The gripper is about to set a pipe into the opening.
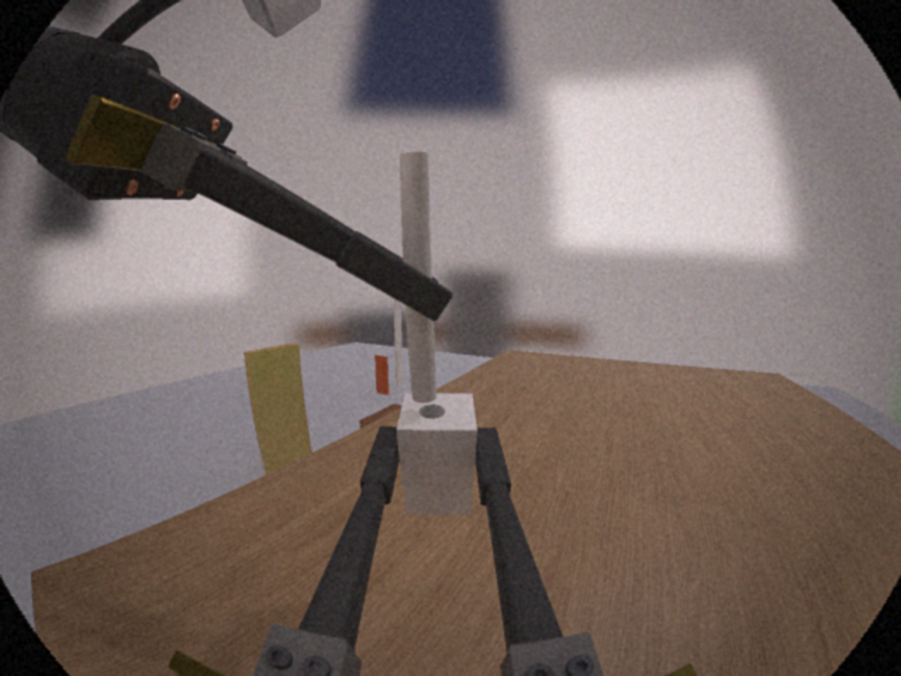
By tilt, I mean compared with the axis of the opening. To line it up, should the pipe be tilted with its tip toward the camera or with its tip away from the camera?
Tilt it 2° with its tip away from the camera.

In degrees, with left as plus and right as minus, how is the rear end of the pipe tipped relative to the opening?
+2°

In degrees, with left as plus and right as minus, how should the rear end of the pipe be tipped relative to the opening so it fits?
-2°

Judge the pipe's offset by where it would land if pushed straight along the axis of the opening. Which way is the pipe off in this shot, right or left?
It's off to the left.

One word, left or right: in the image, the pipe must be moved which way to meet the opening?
right
